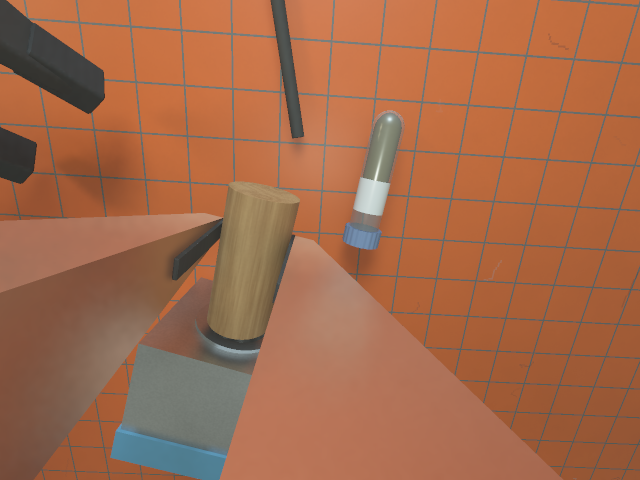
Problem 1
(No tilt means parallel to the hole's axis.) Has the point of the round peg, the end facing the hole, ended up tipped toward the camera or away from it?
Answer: Away from it
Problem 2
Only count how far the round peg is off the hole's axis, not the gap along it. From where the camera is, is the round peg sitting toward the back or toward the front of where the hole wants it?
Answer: front
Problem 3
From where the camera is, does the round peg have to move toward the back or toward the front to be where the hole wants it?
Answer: back
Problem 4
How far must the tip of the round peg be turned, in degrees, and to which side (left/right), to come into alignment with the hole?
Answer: 5 degrees, left
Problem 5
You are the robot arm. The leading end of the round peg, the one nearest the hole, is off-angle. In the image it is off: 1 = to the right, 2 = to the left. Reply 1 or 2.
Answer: 1
